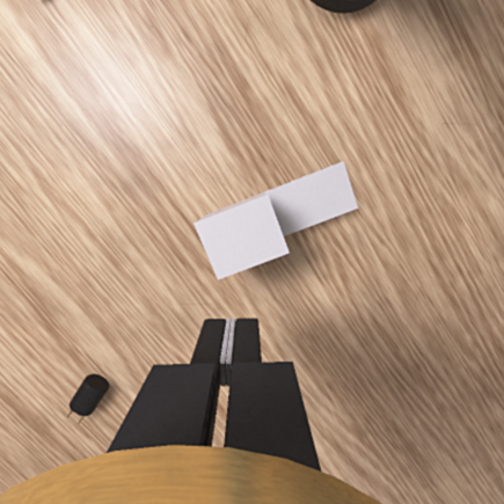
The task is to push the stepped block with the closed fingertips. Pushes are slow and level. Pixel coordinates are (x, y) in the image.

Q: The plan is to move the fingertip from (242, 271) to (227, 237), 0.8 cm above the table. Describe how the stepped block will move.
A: It slides, and turns clockwise by about 20° (seen from above).
